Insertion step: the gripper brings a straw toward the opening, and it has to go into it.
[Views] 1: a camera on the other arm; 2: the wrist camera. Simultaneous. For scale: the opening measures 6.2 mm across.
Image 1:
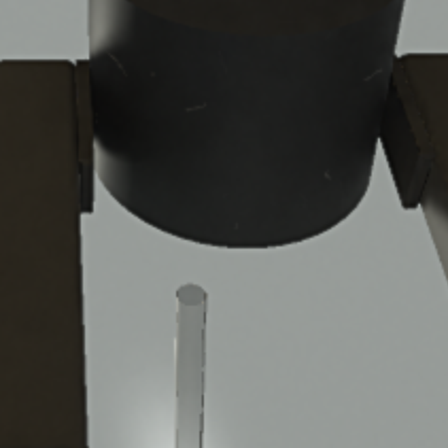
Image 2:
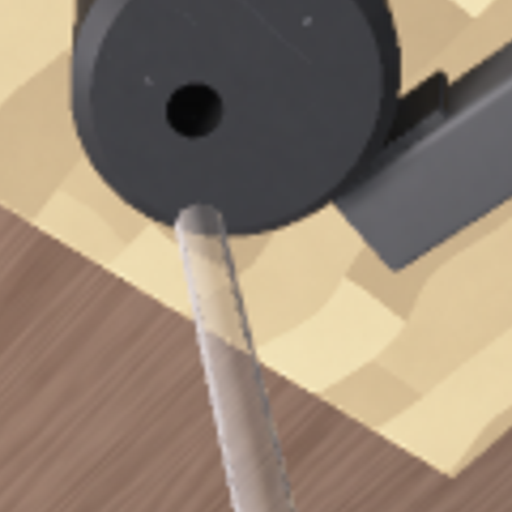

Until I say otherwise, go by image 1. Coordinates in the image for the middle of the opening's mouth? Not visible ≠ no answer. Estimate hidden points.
[210, 136]
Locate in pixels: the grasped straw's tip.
[191, 294]
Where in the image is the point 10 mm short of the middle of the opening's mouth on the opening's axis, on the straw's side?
[206, 191]
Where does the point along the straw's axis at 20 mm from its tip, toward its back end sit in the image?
[189, 388]
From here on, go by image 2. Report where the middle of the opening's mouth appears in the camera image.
[194, 110]
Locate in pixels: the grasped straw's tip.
[199, 225]
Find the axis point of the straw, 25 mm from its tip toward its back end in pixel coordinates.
[228, 349]
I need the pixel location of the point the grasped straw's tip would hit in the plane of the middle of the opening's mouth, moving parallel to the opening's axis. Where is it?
[193, 98]
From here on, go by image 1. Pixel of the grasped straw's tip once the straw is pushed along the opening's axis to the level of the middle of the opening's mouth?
[202, 140]
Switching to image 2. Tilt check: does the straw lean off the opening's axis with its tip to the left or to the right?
Left
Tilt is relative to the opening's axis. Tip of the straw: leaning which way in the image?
Left
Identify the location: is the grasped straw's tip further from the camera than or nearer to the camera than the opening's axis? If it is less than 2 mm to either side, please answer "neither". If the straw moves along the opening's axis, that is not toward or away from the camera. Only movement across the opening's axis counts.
neither
